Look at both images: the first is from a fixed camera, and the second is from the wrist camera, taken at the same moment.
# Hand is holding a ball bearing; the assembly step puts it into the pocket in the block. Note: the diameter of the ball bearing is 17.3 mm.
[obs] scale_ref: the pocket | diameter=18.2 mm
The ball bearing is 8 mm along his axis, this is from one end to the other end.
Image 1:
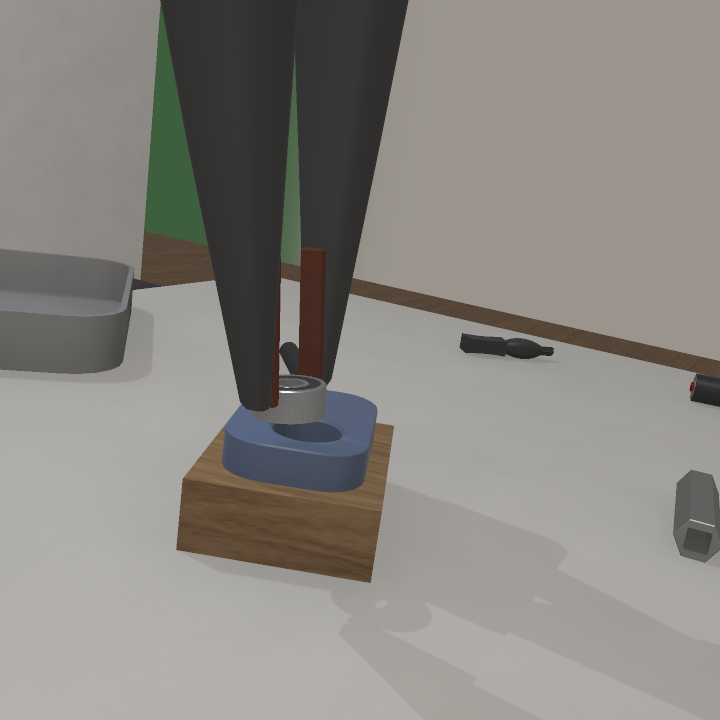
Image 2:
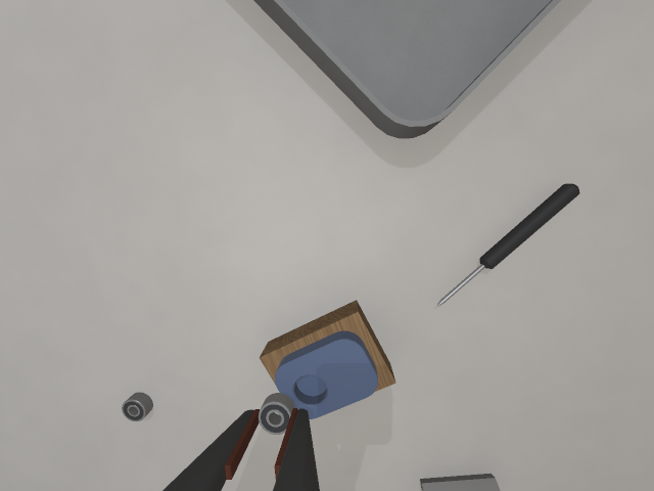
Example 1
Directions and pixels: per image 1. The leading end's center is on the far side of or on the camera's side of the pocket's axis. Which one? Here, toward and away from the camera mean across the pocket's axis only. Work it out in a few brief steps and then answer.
Image 1: leading end at (289, 413), pocket at (307, 428)
Image 2: leading end at (279, 408), pocket at (310, 391)
Let g be the gap along the axis, d the offset away from image 1's camera, and s the offset to the right in image 1
s ≈ -5.0 mm
In image 1 it looks 2.9 mm out along the axis: 0.94 g + 0.33 d = 2.9
In image 2 it looks 10.9 mm out along the axis: 0.62 g - 0.55 d + 0.56 s = 10.9
Solving: g = 8.5 mm, d = -15.4 mm
Answer: camera's side

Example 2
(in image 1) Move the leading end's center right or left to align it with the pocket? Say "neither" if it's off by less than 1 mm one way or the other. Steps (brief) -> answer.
Leading end at (289, 413), pocket at (307, 428)
Gap along the axis ≈ 8.5 mm
Pushed straight in, it lands at (285, 447)
Its miss has a component of 20.1 px left
Scale that way ≈ 4.03 px/mm
Offset = 20.1 / 4.03 = 5.0 mm
Answer: right

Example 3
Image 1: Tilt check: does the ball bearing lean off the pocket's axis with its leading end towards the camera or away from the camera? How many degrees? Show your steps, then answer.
If it were straight, the ball bearing would be seen about 71° from end-on
It's seen about 74° from end-on
Its tail end leans 74 - 71 = 3° away from the camera, so its leading end points towards the camera
Answer: towards, 3 degrees

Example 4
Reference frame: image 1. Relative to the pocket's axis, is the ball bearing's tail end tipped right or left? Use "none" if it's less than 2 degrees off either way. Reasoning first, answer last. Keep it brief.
Leading end at (289, 413)
10 mm back along its center line: (290, 372)
If it were straight, that would be at (294, 373)
The difference has a component of 4.2 px left
At about 4.28 px/mm, that's 4.2 / 4.28 = 1.0 mm
Its tail end leans asin(1.0 / 10) = 6° that way, so its leading end points right
Answer: left
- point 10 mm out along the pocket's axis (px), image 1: (312, 391)
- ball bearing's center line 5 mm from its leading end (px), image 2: (276, 415)
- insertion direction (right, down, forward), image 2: [0.08, -0.18, 0.98]
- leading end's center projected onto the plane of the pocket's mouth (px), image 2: (282, 397)

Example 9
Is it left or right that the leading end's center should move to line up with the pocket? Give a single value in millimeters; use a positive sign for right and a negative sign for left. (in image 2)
+13.9

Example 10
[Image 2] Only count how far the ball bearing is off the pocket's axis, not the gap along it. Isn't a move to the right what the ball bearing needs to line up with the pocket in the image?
Yes
